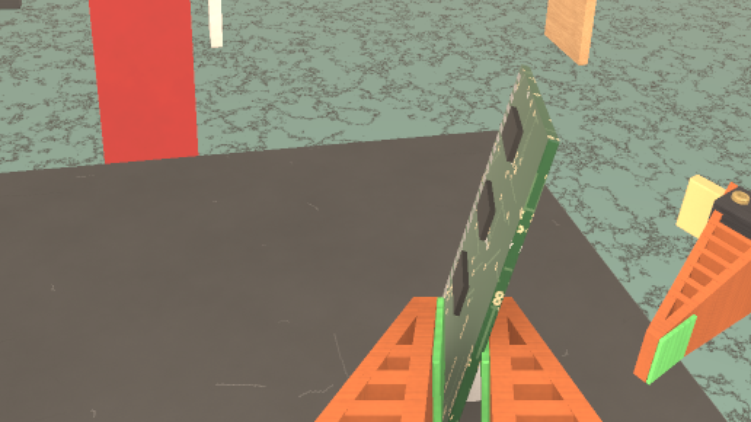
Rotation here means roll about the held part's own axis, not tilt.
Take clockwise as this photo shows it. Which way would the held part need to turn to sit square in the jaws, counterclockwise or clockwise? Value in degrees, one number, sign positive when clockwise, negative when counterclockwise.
-17.7
